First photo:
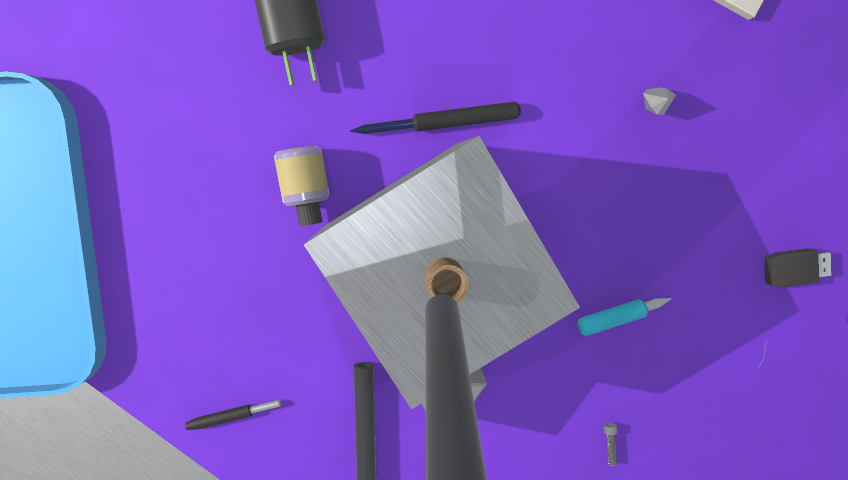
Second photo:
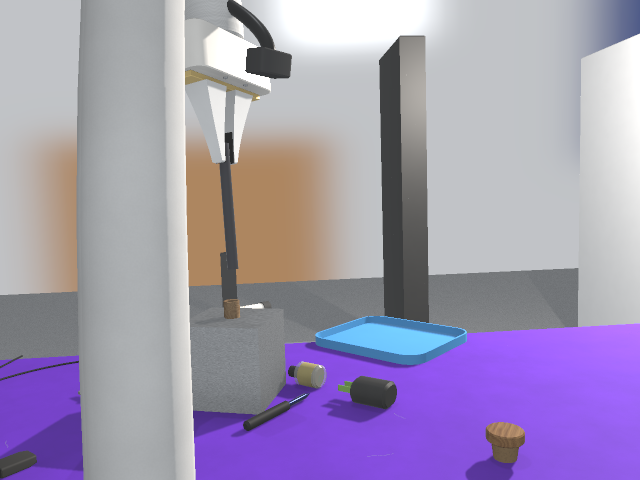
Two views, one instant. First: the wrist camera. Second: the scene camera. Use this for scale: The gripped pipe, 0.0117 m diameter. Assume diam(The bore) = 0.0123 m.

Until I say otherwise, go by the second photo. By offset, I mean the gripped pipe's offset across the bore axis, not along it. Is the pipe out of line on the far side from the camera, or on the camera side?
On the far side from the camera, 4.3 mm.
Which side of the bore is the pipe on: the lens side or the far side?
the far side
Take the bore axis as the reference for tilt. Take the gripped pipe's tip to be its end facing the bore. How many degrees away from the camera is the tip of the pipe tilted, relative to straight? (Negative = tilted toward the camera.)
-7°
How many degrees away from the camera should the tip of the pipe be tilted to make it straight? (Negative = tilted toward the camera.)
7°
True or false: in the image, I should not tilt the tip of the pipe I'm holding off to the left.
False
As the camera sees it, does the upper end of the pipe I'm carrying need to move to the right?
Yes
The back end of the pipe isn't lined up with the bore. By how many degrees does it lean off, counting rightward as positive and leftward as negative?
-2°
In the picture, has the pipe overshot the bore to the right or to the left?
It has overshot to the right.
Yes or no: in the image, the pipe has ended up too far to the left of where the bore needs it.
No
